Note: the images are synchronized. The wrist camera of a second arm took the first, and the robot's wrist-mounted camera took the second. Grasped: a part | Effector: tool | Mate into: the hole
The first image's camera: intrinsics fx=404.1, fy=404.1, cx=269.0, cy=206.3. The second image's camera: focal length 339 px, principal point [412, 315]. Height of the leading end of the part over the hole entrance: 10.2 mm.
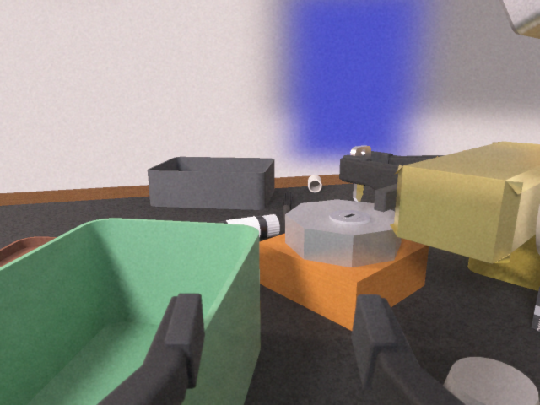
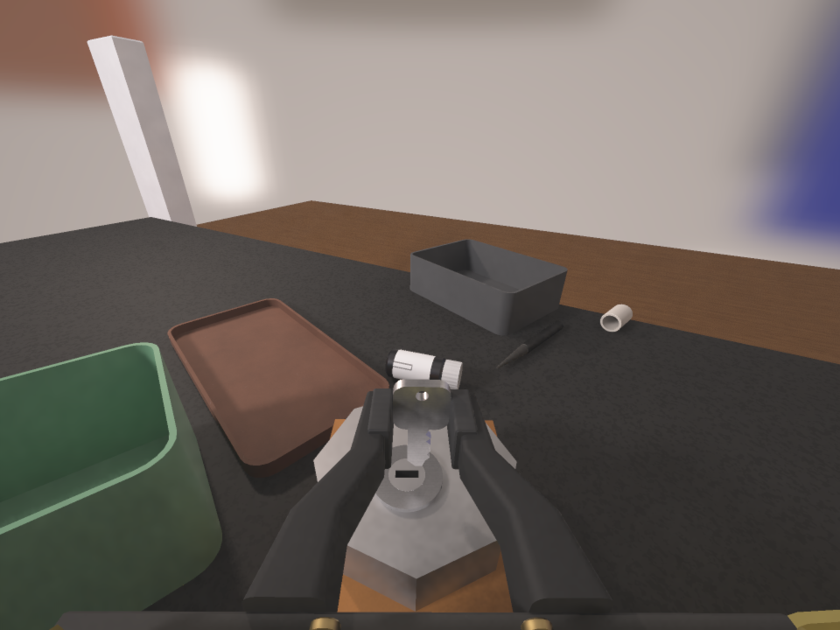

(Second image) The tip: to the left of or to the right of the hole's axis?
Right
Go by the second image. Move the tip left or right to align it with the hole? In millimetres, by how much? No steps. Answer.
Left, 4 mm
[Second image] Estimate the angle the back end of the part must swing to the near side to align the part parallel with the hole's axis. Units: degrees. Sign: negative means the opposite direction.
0
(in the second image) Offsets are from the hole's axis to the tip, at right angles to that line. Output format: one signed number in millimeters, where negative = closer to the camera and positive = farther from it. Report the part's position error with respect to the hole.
-3
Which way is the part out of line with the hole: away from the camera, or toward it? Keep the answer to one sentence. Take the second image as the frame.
It is out of line toward the camera.
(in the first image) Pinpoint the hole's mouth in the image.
[349, 215]
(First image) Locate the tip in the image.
[357, 201]
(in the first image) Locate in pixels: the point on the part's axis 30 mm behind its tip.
[360, 157]
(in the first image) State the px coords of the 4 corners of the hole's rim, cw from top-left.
[343, 216], [351, 213], [355, 214], [347, 217]
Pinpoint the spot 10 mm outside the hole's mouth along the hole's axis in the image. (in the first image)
[350, 201]
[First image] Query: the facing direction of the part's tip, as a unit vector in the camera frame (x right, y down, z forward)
[-0.01, 0.96, 0.27]
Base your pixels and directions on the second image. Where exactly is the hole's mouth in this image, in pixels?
[406, 474]
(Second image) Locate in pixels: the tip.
[418, 462]
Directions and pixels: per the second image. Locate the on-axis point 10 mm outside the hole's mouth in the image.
[407, 456]
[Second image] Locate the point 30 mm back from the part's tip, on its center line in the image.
[421, 401]
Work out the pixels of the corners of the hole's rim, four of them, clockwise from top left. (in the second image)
[395, 470], [418, 470], [418, 477], [395, 477]
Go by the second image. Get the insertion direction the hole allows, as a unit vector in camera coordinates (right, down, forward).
[-0.01, 0.88, 0.48]
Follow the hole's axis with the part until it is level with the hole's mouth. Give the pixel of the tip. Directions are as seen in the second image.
[417, 480]
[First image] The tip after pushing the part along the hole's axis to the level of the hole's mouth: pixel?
[357, 215]
